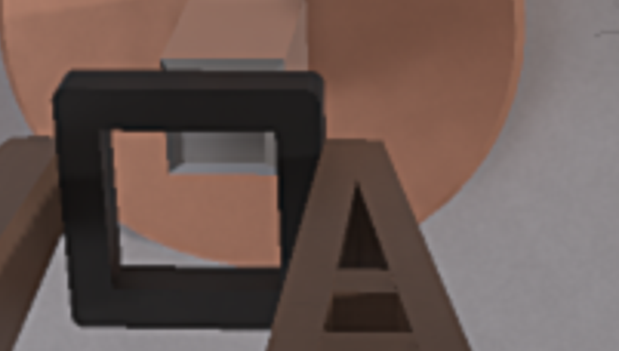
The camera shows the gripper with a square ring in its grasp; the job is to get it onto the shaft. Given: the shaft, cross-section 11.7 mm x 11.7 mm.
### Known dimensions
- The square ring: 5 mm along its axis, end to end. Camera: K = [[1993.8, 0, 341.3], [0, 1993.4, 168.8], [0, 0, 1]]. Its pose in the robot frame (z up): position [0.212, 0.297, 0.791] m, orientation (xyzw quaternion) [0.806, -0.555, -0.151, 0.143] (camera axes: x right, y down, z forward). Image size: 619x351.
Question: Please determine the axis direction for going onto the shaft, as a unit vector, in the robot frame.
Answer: [0.00, 0.00, -1.00]
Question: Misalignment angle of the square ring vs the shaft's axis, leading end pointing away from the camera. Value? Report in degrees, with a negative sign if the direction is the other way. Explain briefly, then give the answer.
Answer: If it were straight, the square ring would be seen about 26° from end-on
It's seen about 26° from end-on
Its tail end leans 26 - 26 = 0°
Answer: 0
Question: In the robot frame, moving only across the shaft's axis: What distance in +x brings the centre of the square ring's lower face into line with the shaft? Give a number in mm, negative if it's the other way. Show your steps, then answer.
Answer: Move right ≈ -0.1 mm, along [0.00, -1.00, 0.00]
Move away from the camera ≈ 1.2 mm, along [-1.00, 0.00, 0.00]
x: -0.1 × 0.0 + 1.2 × -1.0 = -1.2 mm
Answer: -1.2
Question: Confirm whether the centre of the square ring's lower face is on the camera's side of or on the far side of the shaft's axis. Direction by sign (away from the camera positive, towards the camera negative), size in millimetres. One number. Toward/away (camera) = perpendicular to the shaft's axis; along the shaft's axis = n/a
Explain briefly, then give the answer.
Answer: Leading end at (200, 189), shaft at (222, 125)
Gap along the axis ≈ 17.2 mm
Pushed straight on, it lands at (227, 114)
Its miss has a component of 12.2 px towards the camera
Scale that way ≈ 9.82 px/mm
Offset = 12.2 / 9.82 = 1.2 mm
Answer: -1.2
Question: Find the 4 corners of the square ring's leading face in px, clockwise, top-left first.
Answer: (62, 68), (324, 69), (332, 306), (83, 302)
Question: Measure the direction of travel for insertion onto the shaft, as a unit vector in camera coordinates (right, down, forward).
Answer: [0.08, -0.40, 0.91]
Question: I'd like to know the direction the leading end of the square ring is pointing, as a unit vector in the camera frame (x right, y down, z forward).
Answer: [0.09, -0.40, 0.91]
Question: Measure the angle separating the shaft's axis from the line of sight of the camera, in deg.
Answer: 24°
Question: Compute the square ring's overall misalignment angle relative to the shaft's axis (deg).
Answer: 0°
